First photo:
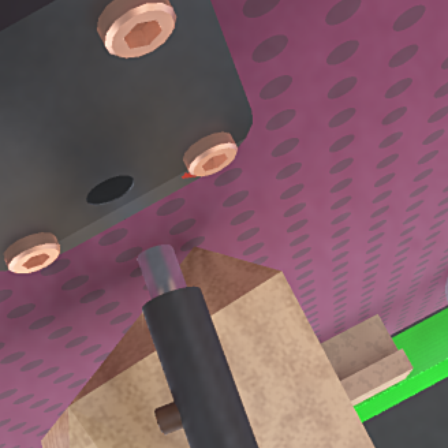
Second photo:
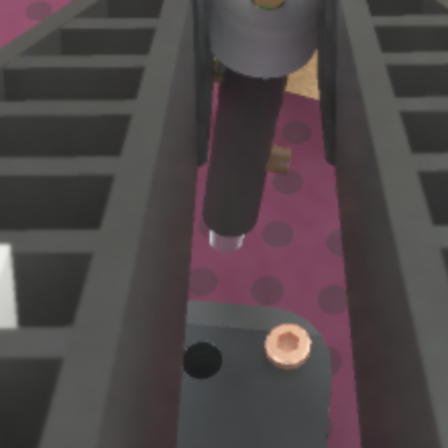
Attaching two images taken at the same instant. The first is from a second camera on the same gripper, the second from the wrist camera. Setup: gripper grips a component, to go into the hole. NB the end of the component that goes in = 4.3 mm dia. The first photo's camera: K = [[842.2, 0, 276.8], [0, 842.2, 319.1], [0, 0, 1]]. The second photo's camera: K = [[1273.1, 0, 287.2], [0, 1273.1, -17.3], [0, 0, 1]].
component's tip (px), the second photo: (225, 239)

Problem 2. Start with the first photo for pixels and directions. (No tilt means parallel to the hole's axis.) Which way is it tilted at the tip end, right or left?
right

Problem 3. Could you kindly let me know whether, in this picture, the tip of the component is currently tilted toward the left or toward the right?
The tip is tilted toward the right.
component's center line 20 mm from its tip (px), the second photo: (241, 145)
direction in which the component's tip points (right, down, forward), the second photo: [-0.13, 0.69, 0.71]

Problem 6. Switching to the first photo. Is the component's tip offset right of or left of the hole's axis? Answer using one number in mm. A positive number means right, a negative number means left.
1.2

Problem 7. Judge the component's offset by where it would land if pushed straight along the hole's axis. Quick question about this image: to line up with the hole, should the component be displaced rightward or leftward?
It should be displaced leftward.
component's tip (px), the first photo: (154, 252)
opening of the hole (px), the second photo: (202, 359)
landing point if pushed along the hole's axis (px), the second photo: (226, 247)
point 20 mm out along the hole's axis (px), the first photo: (202, 371)
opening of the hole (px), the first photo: (110, 190)
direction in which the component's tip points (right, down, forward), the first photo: [-0.35, -0.92, 0.19]

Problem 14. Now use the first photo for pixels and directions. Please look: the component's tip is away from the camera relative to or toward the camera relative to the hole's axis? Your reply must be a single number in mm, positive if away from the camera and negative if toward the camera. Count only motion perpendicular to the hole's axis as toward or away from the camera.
15.8

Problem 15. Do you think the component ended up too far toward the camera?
No

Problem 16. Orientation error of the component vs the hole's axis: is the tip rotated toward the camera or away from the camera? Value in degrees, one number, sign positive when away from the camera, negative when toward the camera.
-1
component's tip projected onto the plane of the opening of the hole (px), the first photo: (147, 237)
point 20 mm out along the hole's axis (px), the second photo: (194, 270)
